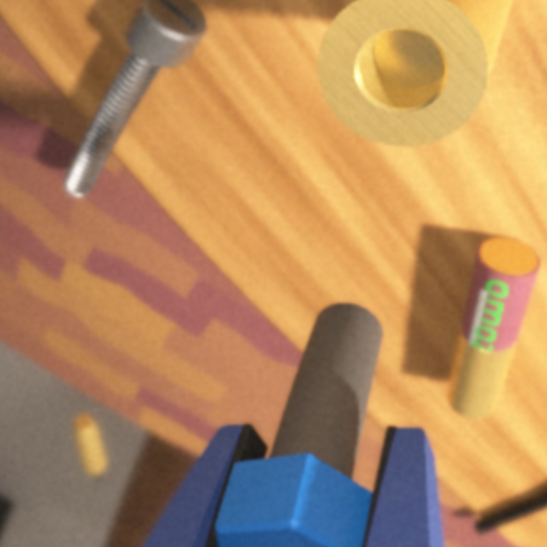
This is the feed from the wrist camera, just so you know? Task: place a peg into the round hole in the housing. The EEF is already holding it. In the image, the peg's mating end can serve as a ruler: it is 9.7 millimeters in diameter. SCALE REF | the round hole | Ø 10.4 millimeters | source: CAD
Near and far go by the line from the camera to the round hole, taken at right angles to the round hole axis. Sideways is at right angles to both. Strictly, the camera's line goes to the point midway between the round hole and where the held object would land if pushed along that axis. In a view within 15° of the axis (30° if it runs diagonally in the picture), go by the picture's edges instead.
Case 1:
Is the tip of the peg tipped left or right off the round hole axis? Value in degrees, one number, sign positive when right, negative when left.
0
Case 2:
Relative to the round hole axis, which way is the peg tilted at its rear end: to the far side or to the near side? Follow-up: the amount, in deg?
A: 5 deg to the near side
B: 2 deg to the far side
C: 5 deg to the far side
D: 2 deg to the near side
A
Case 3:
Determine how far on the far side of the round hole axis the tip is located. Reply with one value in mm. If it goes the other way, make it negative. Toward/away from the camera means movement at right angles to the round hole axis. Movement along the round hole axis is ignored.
31.5
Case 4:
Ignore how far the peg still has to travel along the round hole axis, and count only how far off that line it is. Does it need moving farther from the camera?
No.
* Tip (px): (348, 331)
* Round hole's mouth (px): (400, 71)
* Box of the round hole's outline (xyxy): [358, 30, 443, 109]
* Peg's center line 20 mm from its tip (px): (316, 444)
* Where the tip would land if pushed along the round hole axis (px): (367, 274)
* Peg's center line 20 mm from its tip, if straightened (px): (312, 452)
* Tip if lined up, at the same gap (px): (375, 110)
